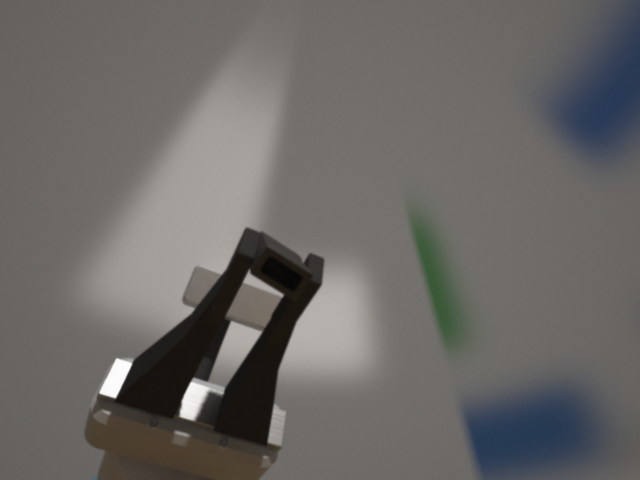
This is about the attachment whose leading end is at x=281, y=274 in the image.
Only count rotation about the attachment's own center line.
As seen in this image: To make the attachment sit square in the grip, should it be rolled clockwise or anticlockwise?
anticlockwise

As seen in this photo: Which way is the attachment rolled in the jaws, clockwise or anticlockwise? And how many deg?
10.6° clockwise

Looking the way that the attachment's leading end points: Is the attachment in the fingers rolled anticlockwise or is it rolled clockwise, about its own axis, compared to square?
anticlockwise
